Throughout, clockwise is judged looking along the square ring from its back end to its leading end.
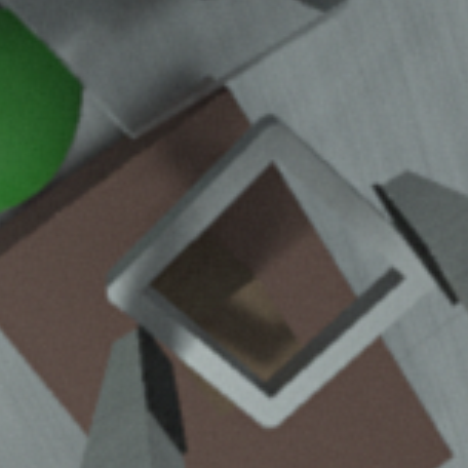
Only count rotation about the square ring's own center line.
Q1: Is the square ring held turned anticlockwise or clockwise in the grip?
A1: Anticlockwise
